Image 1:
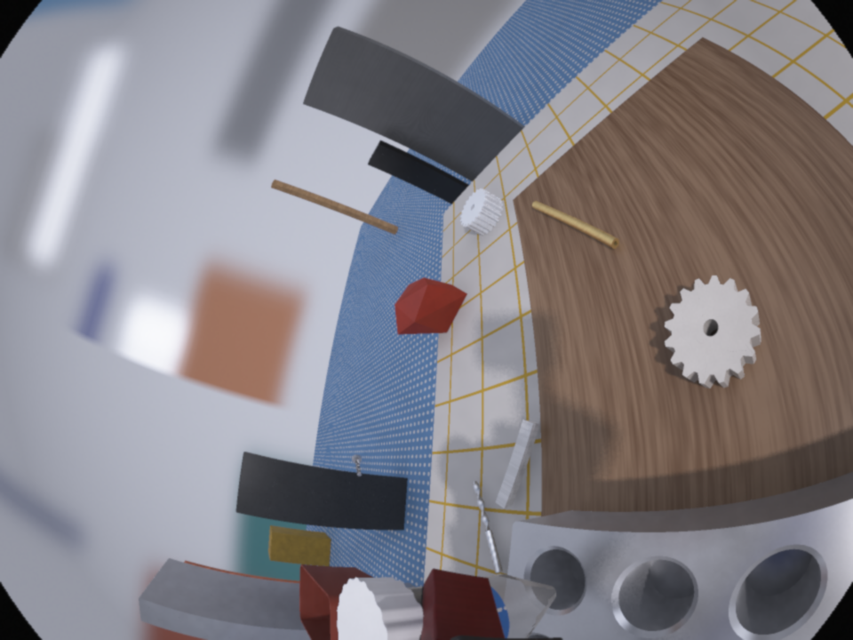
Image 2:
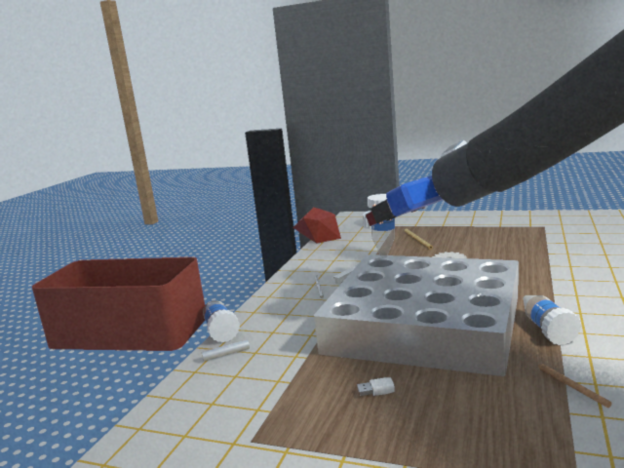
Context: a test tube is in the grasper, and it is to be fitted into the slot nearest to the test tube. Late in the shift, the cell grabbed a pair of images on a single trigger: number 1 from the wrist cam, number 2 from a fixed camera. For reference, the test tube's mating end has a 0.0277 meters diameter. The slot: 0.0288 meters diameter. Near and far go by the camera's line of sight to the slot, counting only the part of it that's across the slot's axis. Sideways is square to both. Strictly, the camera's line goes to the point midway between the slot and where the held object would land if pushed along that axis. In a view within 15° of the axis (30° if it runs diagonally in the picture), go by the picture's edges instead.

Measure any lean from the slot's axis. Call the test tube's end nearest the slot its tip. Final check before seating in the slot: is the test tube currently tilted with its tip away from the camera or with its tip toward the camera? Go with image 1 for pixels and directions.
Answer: It is tilted with its tip 3° away from the camera.
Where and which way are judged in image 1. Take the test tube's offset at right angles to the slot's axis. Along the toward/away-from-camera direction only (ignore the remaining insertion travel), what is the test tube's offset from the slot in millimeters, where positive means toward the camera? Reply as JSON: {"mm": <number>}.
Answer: {"mm": 2.7}
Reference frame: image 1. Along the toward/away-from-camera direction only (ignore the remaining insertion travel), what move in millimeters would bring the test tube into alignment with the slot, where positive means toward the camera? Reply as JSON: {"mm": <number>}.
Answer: {"mm": -2.7}
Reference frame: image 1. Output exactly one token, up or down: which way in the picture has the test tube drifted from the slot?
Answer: down
